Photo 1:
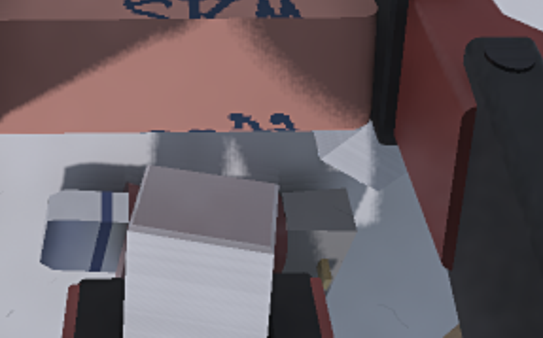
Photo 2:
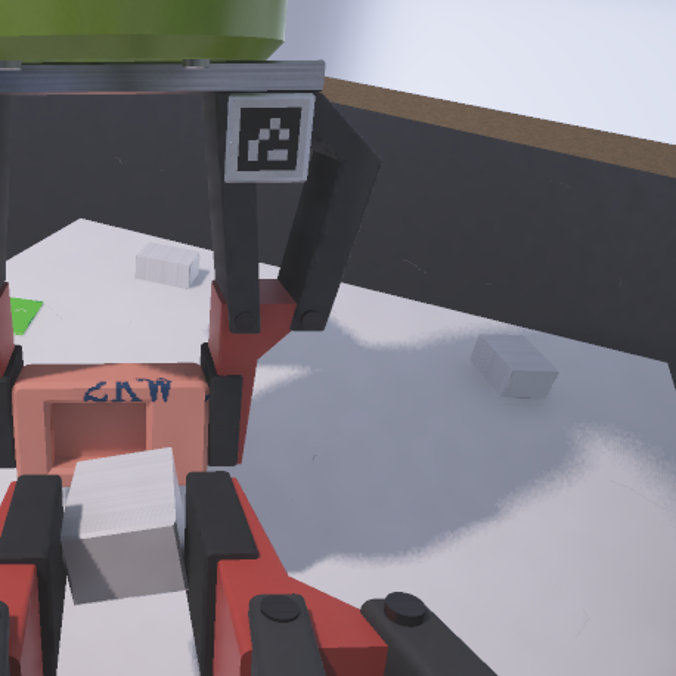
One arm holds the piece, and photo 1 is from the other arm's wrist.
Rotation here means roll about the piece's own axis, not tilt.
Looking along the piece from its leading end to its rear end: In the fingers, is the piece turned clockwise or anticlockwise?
clockwise
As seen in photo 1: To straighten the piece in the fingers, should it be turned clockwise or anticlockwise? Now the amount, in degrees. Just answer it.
anticlockwise, 10°
